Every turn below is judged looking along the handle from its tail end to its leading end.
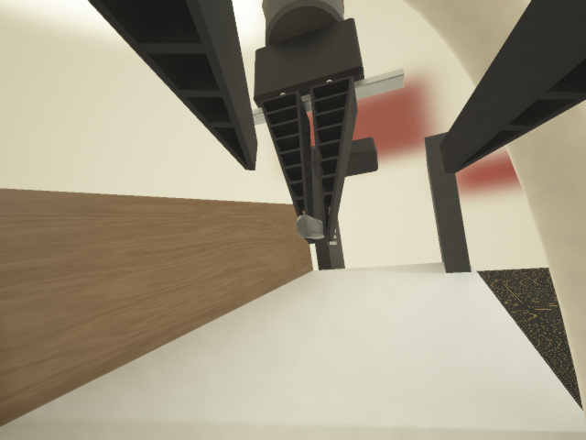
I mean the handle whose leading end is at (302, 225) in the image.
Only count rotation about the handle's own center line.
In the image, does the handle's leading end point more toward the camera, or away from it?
toward
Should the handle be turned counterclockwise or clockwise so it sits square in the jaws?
clockwise
